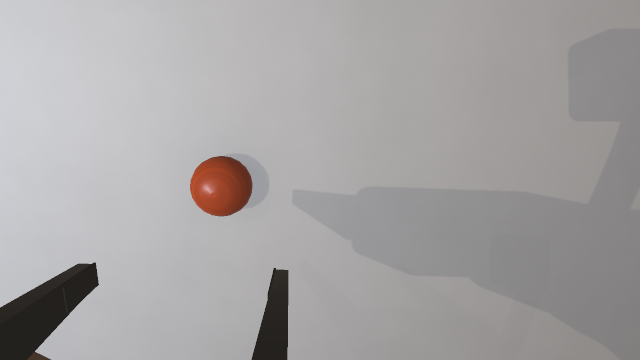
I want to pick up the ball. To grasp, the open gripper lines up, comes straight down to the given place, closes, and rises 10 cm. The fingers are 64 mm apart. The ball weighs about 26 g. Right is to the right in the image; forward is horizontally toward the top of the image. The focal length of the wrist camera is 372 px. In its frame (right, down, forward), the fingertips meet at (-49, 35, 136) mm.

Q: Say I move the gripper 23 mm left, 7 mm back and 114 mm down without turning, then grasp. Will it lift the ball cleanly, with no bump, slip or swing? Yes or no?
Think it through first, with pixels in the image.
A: Open fingertips: (162, 196) and (259, 199)
Their height above the table: 46 mm
Way in: clear.
Between the pads: nothing. They close 2 mm short of it.
Answer: No

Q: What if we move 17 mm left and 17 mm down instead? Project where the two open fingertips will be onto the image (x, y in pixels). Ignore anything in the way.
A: (81, 251) and (238, 256)

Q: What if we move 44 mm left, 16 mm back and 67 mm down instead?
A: (93, 238) and (209, 242)

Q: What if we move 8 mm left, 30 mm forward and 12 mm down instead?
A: (80, 185) and (252, 191)

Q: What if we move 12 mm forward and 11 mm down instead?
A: (108, 231) and (276, 236)
